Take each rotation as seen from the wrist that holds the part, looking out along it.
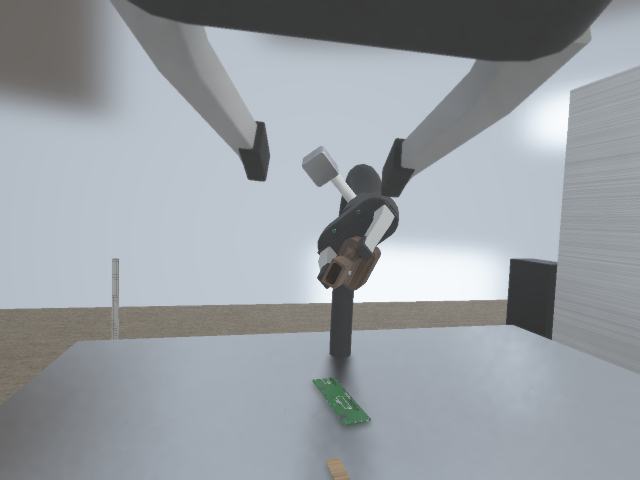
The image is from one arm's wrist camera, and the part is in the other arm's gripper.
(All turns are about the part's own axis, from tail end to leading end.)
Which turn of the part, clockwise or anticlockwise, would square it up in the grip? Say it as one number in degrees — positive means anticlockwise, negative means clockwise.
26
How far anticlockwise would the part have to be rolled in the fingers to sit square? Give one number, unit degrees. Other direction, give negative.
26
